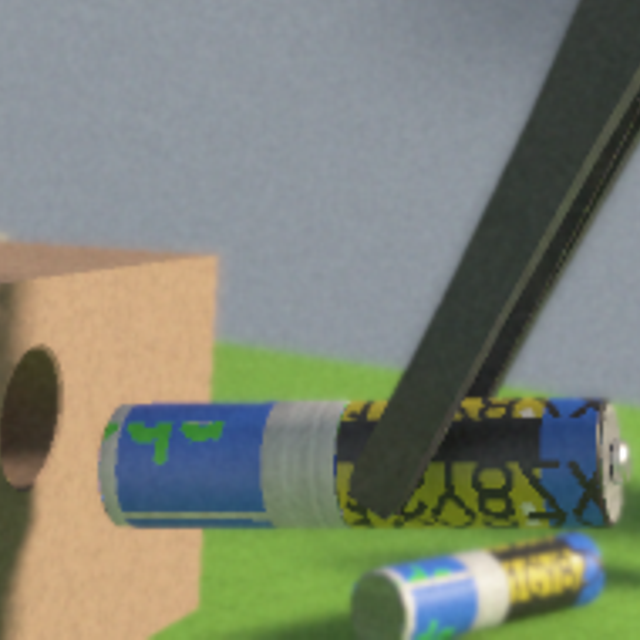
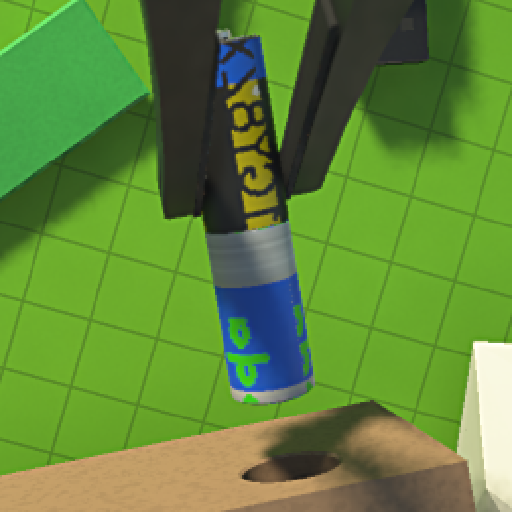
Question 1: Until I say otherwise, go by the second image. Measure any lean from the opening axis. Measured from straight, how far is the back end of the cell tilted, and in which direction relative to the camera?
5°, toward the camera
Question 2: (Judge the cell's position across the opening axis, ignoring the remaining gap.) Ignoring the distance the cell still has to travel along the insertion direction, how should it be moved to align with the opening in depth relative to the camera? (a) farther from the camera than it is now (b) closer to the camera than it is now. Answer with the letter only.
b
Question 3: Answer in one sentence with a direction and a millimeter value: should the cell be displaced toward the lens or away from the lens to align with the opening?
It should be displaced 3.3 mm toward the lens.
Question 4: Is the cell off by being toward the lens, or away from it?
Away from the lens, 3.3 mm.
